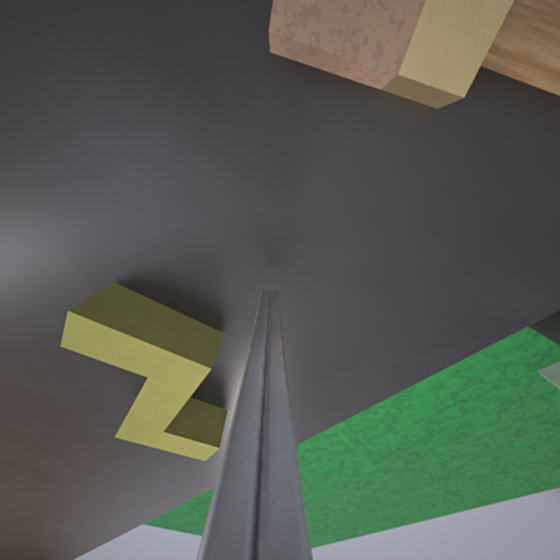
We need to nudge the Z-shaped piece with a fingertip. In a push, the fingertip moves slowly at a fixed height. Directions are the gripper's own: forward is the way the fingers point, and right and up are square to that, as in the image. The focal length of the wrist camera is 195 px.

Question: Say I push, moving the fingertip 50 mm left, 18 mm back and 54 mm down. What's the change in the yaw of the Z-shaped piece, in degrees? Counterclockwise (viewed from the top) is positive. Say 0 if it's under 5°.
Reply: 0
